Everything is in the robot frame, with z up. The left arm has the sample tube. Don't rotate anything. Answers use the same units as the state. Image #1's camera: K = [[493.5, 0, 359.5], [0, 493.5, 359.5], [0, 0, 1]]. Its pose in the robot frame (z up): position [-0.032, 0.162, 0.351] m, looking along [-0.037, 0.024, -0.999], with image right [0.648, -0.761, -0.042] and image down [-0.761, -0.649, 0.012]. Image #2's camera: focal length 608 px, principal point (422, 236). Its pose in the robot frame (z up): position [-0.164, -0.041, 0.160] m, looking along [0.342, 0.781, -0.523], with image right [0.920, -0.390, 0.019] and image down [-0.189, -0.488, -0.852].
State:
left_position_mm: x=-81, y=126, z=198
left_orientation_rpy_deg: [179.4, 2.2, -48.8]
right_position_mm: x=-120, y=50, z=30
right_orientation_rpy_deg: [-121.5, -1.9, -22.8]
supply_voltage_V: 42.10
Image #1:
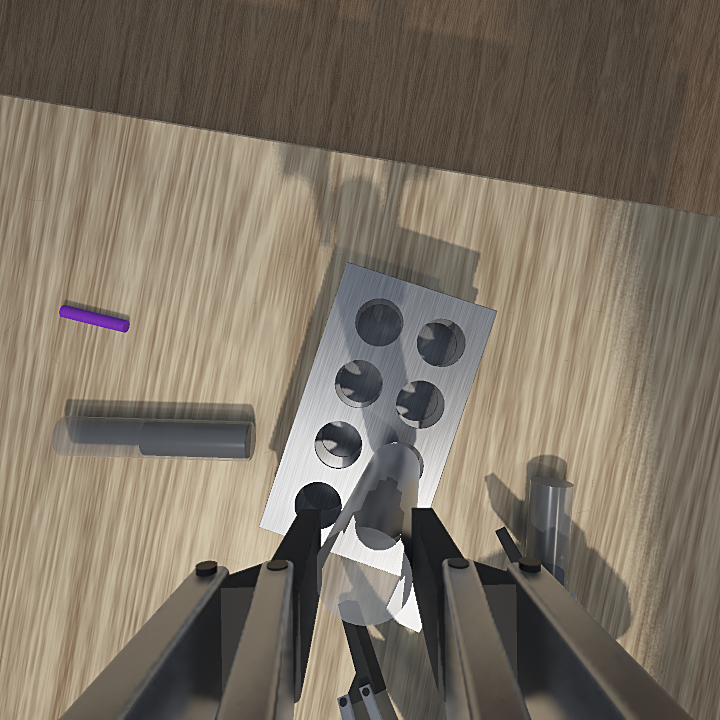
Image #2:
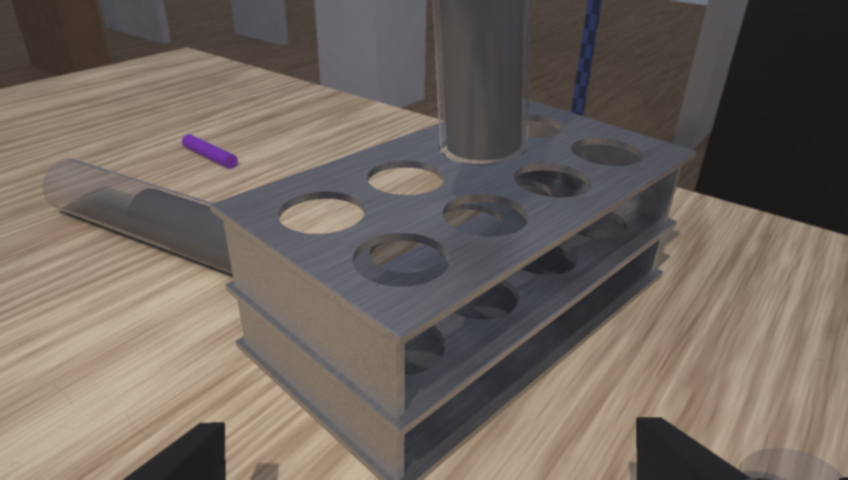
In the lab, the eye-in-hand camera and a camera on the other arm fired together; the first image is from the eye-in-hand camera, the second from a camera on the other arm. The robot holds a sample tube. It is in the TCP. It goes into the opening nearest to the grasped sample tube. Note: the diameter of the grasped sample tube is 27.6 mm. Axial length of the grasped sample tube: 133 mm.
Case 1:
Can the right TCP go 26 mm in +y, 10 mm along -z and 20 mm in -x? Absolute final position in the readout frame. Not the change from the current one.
x=-140, y=76, z=20
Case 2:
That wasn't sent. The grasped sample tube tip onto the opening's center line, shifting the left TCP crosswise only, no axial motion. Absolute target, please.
x=-81, y=121, z=198
